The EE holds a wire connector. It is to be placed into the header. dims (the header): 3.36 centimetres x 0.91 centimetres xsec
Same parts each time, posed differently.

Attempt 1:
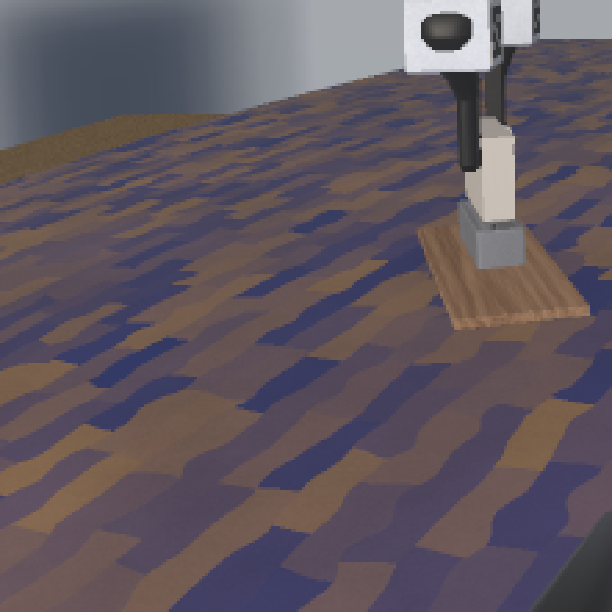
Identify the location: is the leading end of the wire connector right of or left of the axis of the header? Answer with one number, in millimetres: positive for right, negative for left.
0
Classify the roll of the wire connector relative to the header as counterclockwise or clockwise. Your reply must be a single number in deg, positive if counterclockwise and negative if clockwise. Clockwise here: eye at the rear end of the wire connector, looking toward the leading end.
0.0
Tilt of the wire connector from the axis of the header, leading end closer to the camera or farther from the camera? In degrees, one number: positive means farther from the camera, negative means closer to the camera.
-0.1
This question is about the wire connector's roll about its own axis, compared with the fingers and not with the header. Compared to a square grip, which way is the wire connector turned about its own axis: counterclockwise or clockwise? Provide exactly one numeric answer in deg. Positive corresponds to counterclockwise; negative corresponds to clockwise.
18.9
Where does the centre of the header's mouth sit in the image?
[489, 213]
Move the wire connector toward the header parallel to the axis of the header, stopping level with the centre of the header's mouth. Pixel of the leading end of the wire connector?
[489, 214]
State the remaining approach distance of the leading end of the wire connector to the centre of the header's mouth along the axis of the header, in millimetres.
2 mm

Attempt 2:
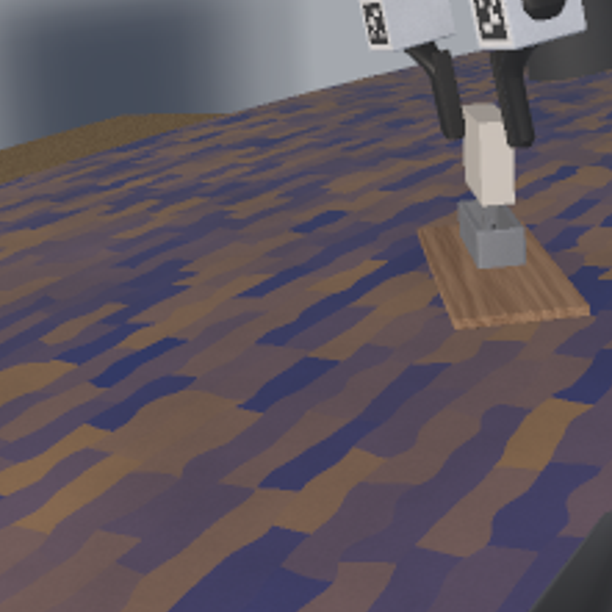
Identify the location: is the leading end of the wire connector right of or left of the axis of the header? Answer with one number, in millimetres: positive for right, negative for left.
0
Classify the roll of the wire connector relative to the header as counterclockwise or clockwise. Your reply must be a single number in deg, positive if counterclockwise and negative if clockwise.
0.0
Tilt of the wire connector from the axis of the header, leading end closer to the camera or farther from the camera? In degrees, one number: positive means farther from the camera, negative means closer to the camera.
0.1
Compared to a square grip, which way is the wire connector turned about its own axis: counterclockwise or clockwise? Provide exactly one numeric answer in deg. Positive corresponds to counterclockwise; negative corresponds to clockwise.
-20.8
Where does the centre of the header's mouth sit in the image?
[489, 213]
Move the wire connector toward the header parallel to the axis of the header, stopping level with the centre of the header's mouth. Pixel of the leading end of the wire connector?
[489, 213]
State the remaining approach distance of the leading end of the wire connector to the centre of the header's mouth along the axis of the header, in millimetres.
6 mm

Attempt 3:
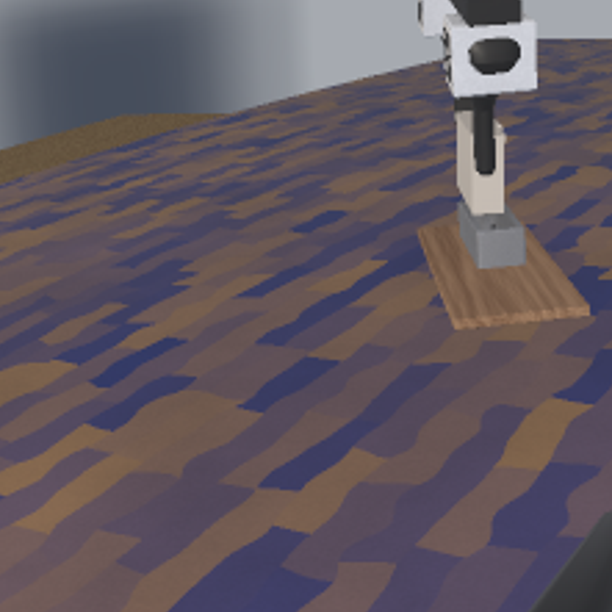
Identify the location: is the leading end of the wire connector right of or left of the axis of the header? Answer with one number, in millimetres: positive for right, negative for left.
-3
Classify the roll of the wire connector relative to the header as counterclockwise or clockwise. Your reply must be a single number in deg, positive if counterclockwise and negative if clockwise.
0.0
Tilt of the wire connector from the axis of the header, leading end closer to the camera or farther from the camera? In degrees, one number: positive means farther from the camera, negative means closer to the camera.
2.8
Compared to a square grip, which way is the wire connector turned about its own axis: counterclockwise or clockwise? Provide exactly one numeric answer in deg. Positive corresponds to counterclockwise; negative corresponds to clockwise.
-0.3
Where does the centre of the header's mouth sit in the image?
[489, 213]
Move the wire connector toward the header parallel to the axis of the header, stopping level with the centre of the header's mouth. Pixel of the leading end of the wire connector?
[479, 203]
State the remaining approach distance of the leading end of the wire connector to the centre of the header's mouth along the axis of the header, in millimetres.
2 mm

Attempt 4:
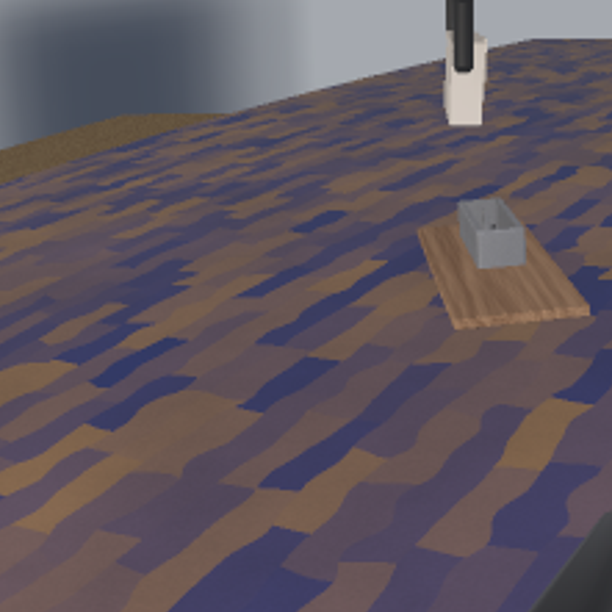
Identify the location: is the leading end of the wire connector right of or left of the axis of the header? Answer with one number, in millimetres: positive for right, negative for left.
-7
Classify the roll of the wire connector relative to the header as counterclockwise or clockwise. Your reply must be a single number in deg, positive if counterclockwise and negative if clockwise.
-4.2
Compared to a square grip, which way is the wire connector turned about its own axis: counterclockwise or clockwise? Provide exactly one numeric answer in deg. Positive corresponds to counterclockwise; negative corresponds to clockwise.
0.0
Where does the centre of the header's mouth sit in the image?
[489, 213]
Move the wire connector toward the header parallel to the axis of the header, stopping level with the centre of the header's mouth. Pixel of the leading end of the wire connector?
[465, 206]
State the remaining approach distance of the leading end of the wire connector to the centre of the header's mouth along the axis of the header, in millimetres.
26 mm

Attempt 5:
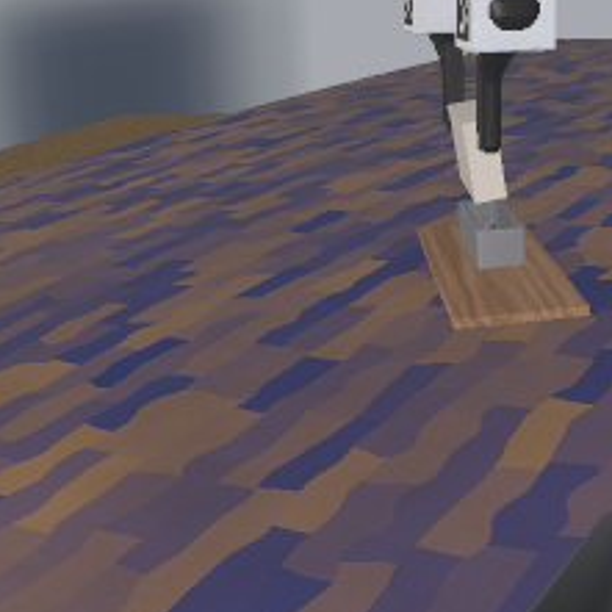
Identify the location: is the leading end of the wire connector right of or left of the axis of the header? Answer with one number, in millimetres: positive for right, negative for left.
-2
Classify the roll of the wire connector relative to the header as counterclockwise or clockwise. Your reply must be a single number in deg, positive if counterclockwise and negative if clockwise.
-0.6
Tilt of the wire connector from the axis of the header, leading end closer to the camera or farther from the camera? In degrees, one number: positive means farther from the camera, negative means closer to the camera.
1.7
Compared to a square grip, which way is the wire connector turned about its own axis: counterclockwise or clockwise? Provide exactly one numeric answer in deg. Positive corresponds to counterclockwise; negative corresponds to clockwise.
-6.6
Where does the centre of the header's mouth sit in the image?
[489, 213]
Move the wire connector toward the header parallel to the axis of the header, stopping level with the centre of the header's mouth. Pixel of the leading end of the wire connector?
[483, 209]
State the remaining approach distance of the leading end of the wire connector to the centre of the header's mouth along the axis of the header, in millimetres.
6 mm

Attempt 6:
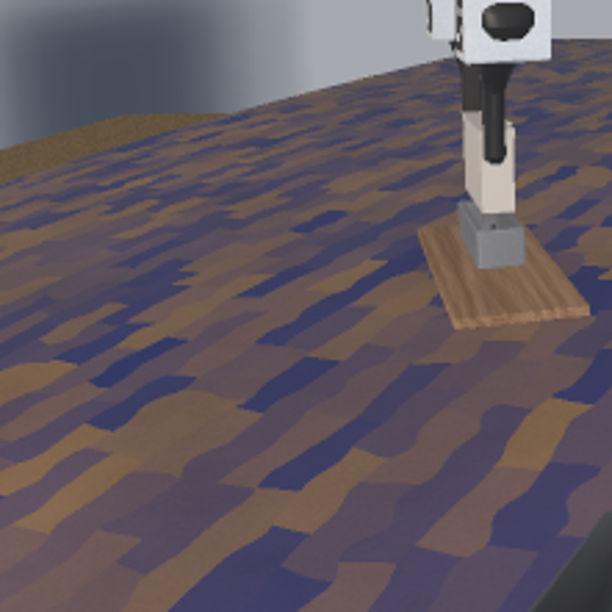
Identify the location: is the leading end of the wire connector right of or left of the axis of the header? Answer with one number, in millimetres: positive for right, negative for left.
0
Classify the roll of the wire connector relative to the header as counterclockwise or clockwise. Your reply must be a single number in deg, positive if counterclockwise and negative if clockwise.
0.0
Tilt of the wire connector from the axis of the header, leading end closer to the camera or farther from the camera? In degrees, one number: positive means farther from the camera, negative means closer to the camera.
0.0
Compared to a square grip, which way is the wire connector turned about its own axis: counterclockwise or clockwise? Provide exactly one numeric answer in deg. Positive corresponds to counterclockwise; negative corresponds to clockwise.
0.0
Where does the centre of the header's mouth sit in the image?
[489, 213]
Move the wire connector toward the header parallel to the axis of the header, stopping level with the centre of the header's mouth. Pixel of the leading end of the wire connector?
[489, 213]
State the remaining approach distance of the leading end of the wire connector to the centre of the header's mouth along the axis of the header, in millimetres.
4 mm
